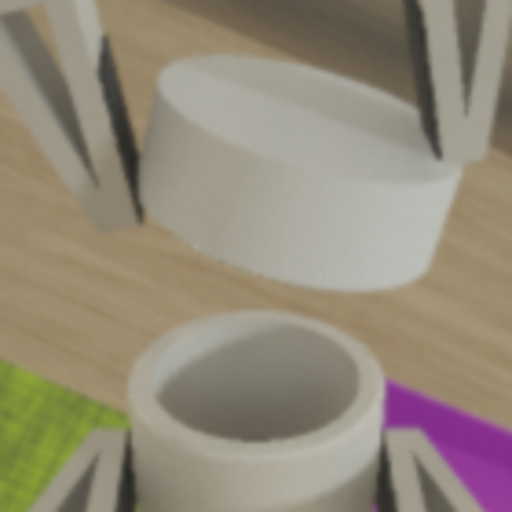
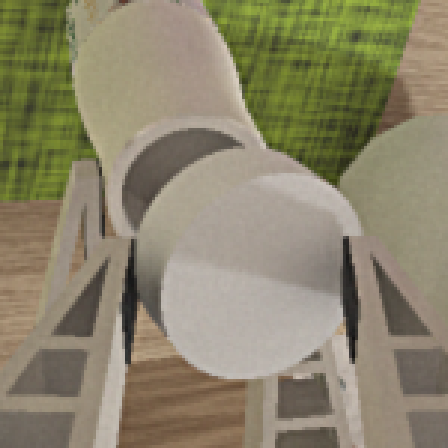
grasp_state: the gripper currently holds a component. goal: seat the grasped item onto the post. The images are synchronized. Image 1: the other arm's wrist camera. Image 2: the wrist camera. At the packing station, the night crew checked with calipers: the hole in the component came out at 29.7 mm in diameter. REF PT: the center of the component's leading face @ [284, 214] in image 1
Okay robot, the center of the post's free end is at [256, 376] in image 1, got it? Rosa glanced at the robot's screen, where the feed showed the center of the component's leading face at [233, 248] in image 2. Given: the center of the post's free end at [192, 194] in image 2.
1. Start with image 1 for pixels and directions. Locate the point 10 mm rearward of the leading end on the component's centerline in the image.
[309, 128]

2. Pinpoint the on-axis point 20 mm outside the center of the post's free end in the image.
[256, 222]

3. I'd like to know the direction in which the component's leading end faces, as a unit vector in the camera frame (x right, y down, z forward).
[-0.24, 0.83, 0.50]

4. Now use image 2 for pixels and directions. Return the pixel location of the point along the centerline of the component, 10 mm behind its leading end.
[262, 275]

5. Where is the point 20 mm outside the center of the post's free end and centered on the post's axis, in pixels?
[212, 252]

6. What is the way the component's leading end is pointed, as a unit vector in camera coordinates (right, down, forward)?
[-0.41, -0.38, 0.83]

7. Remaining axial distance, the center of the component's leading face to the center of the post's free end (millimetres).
20.4 mm

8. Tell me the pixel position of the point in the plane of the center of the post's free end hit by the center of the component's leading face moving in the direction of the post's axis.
[210, 189]

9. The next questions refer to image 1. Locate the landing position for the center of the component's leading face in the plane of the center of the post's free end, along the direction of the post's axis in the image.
[282, 372]

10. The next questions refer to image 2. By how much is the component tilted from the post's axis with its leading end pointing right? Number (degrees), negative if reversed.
-15

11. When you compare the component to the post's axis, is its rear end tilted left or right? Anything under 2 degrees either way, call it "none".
Right

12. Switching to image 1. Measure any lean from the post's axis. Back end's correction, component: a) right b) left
b

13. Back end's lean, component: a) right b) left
a

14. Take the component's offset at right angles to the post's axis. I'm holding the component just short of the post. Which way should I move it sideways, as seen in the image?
Left.
